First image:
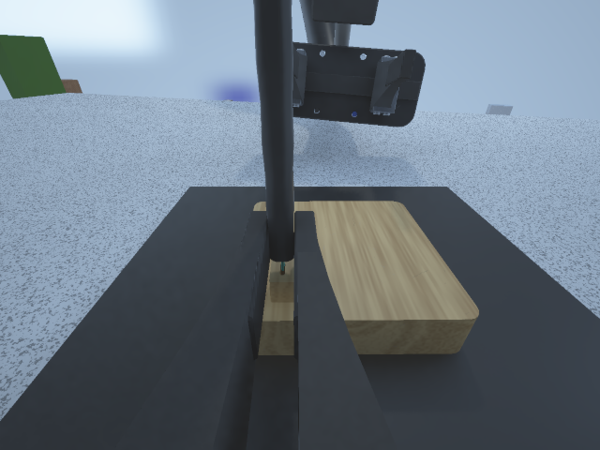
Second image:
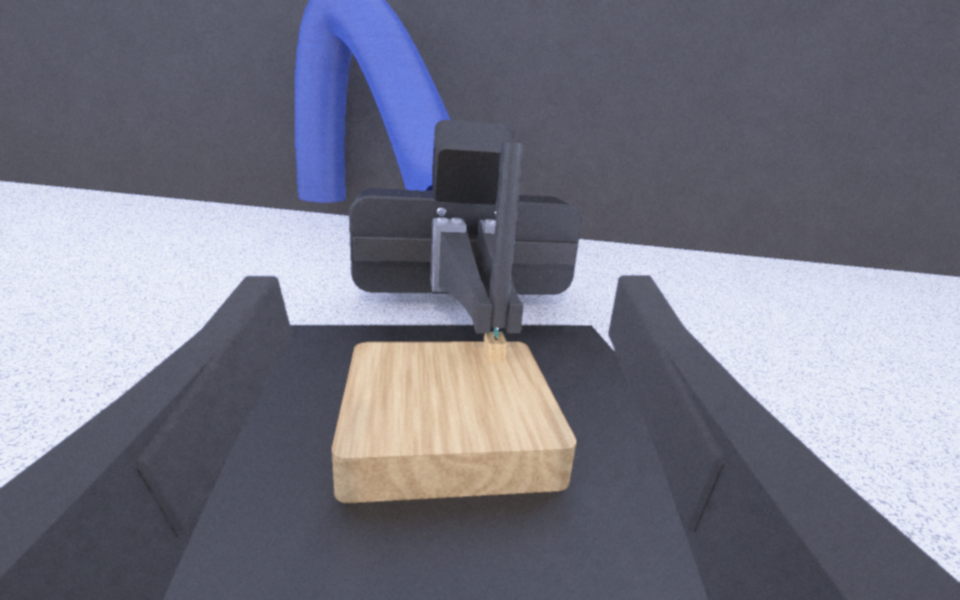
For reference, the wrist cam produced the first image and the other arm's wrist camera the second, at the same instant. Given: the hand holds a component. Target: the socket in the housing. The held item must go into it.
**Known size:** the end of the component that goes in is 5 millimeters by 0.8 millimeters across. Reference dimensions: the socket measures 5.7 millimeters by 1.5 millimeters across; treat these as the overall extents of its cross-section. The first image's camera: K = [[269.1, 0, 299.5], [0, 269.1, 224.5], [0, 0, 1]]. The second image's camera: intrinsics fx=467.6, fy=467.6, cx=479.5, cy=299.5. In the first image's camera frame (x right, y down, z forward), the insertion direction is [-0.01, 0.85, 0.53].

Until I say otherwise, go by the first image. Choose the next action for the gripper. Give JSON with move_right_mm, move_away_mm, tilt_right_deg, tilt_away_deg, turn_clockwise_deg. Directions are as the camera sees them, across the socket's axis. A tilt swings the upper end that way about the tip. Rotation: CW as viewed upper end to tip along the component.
{"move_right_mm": -0.2, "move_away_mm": -0.2, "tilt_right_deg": 0, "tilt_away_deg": 0, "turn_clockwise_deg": 0}

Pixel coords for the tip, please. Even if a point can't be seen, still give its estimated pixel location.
(283, 265)

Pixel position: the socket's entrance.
(282, 268)

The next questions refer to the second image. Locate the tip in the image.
(495, 335)

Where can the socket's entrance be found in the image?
(495, 337)

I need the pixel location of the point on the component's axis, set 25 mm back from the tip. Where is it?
(500, 278)

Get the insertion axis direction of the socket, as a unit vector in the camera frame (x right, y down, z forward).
[-0.07, 0.93, 0.36]

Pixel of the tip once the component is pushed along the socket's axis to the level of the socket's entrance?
(495, 337)

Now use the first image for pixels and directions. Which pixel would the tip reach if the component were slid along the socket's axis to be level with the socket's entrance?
(283, 268)
